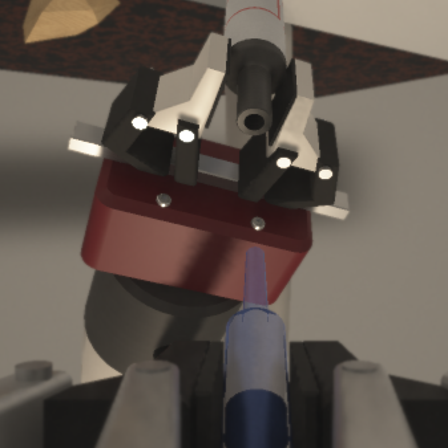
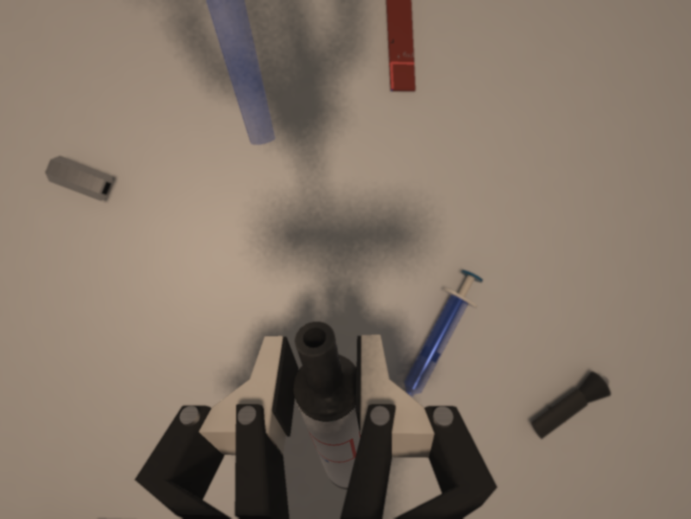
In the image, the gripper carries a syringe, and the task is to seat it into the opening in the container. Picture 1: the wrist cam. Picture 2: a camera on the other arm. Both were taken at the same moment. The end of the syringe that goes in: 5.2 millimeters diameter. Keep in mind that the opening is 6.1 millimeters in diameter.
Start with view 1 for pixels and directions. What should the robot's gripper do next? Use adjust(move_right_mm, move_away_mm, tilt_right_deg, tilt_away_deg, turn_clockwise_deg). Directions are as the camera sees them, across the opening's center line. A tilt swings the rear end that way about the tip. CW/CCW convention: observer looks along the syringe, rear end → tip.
adjust(-0.3, 4.2, 0, 13, 0)
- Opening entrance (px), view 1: (254, 122)
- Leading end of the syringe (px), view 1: (255, 254)
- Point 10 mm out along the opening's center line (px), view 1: (254, 143)
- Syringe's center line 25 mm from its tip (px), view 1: (255, 330)
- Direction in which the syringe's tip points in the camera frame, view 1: [-0.01, -0.53, 0.85]
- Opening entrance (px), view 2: (314, 337)
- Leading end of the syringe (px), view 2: (262, 140)
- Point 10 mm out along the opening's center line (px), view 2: (308, 315)
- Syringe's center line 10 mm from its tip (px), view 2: (245, 76)
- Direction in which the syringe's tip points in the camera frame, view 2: [0.15, 0.81, 0.57]
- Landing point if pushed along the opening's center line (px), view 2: (311, 324)
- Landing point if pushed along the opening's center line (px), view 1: (255, 110)
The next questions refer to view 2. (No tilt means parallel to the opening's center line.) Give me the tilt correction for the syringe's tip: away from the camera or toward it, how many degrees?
Away from the camera, 13°
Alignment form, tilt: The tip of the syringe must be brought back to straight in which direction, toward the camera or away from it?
The tip must be brought back 13° away from the camera.
